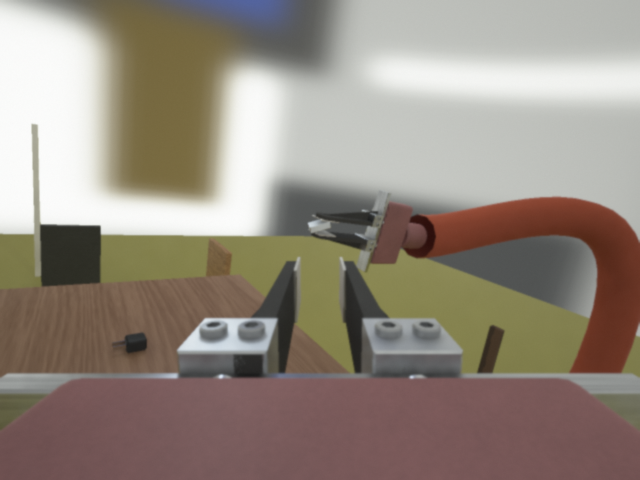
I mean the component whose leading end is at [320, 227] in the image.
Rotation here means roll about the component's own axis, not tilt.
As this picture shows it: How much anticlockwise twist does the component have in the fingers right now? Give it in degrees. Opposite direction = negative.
29
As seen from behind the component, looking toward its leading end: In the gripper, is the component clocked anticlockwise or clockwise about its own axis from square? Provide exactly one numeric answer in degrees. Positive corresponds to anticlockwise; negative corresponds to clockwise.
-29
